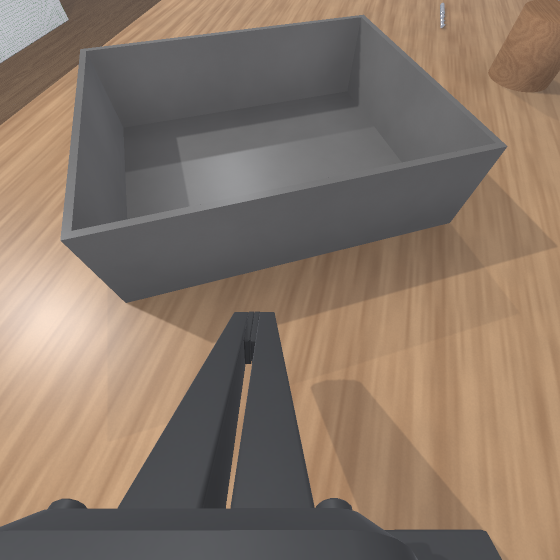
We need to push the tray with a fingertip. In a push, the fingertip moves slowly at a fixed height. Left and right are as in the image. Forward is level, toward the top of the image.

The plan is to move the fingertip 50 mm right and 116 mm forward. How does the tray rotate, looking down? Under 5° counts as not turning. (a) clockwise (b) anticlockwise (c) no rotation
b
